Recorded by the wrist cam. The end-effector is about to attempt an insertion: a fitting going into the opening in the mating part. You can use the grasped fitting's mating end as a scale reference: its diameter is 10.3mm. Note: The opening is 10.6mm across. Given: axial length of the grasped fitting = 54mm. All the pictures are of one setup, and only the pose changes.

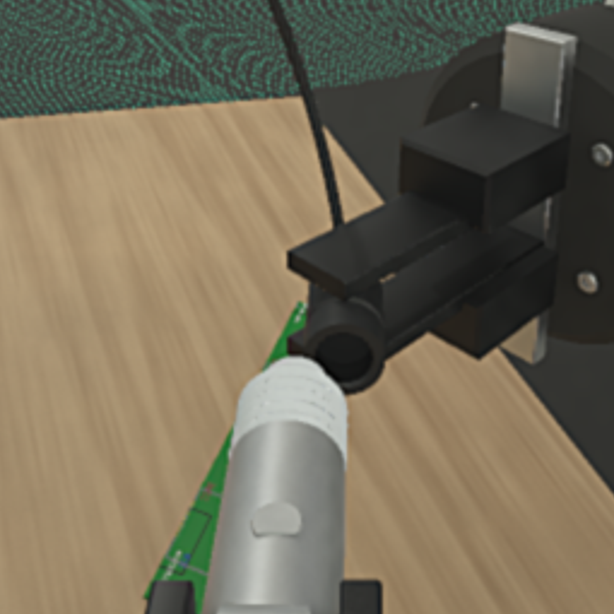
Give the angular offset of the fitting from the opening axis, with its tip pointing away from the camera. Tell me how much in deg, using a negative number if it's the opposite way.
0

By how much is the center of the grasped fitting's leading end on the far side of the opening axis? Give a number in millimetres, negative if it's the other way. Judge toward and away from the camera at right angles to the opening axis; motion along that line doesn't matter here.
-12.2

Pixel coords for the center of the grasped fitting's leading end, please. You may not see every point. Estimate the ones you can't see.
[295, 384]

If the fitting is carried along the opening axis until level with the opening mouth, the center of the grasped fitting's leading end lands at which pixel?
[303, 298]

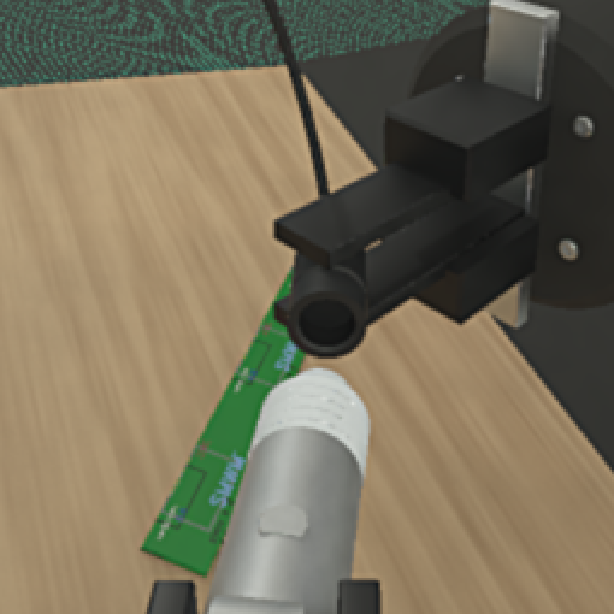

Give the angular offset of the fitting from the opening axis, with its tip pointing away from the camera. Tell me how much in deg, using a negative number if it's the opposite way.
5

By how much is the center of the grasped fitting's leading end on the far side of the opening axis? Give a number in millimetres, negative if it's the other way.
-9.4

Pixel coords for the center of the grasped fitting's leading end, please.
[320, 396]

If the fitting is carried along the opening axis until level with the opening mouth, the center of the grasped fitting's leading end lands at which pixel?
[326, 282]

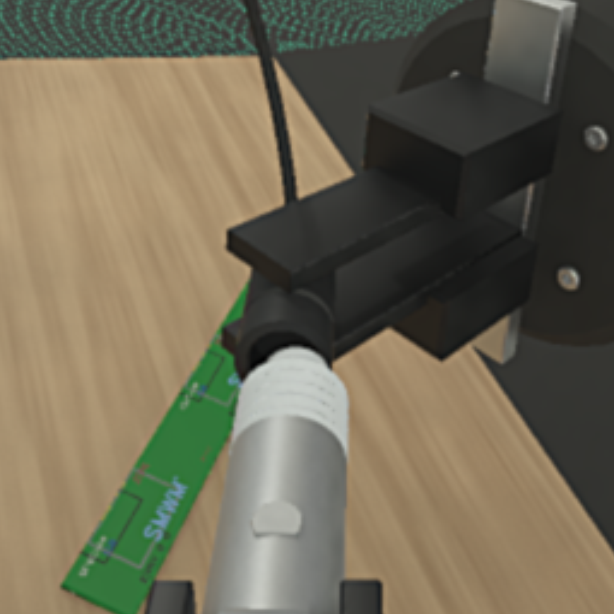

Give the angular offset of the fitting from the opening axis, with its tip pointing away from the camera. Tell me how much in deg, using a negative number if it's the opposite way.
0

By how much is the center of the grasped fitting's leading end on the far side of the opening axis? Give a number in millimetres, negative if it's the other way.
0.5

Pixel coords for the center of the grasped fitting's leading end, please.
[296, 374]

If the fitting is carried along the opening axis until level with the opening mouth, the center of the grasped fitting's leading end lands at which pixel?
[297, 366]

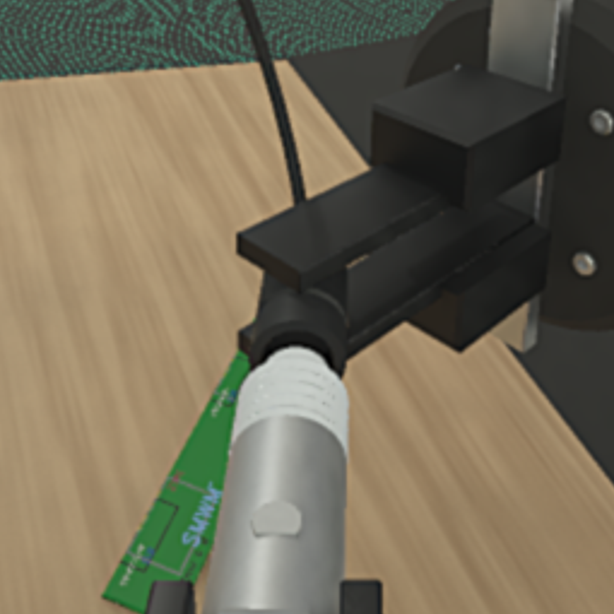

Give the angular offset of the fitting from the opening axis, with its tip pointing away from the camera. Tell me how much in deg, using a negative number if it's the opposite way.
0

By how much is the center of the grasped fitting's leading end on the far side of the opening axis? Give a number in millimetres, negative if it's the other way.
0.0

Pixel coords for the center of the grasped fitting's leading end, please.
[296, 374]

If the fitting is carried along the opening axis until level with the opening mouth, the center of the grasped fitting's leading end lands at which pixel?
[297, 361]

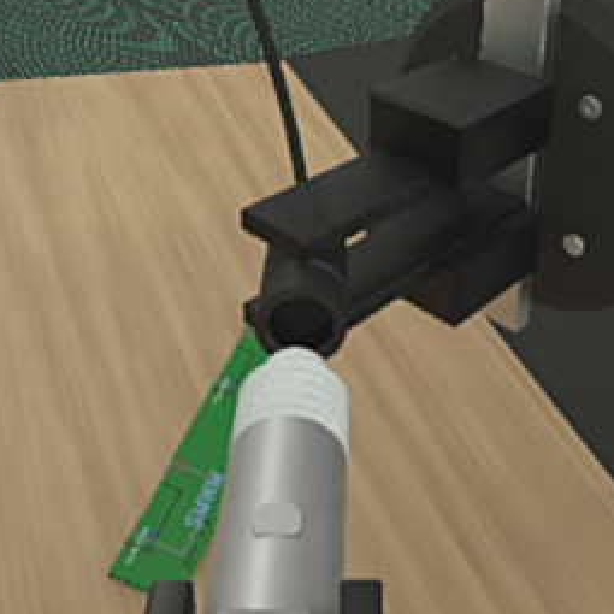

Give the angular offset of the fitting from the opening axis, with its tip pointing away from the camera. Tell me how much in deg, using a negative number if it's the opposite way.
-1

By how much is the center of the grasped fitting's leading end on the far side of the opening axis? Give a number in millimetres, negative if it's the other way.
0.1

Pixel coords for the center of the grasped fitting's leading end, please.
[296, 374]

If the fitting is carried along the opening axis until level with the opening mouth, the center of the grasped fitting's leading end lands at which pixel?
[300, 328]

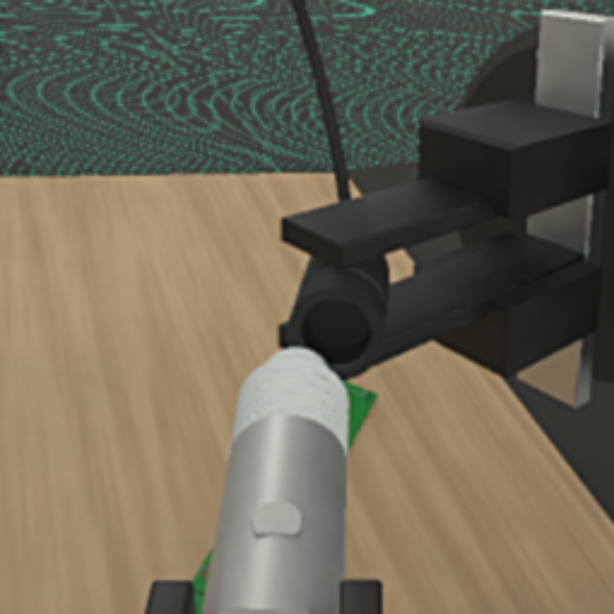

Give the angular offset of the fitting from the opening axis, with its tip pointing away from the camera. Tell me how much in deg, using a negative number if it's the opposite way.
-9

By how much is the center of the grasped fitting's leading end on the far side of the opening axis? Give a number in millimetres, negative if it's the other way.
6.0

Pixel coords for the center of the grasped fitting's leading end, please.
[296, 374]

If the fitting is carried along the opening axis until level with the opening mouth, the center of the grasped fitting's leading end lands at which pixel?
[299, 362]

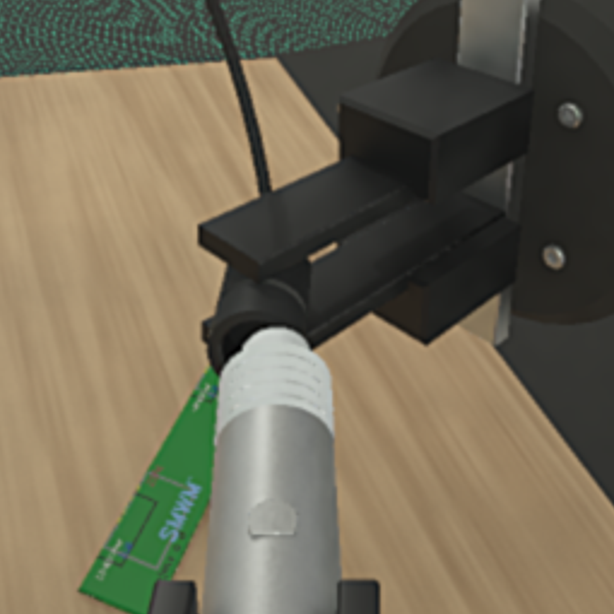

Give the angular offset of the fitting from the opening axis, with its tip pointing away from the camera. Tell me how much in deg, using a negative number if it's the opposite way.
-5

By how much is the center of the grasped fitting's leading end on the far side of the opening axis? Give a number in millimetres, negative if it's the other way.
-3.3

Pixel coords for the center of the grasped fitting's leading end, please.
[276, 353]

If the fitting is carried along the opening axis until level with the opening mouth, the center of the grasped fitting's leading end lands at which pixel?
[278, 337]

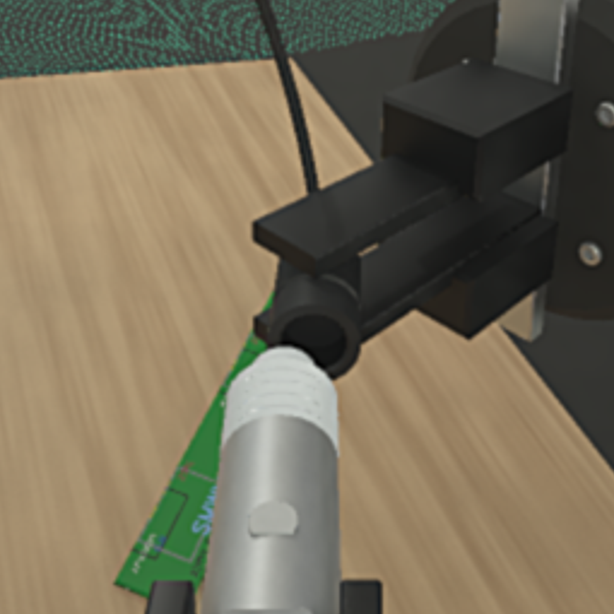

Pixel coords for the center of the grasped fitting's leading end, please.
[283, 374]

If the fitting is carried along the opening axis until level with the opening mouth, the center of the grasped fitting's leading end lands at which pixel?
[287, 343]
